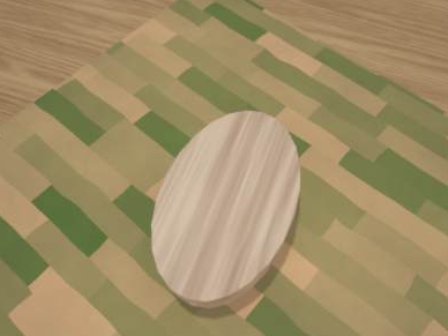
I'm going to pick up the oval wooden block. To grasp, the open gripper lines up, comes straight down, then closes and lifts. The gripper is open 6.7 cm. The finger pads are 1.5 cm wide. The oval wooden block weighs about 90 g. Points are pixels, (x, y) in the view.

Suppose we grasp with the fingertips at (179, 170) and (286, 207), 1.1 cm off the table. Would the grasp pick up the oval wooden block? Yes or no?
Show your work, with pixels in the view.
Way in: a finger hits the oval wooden block at (286, 207).
Answer: No
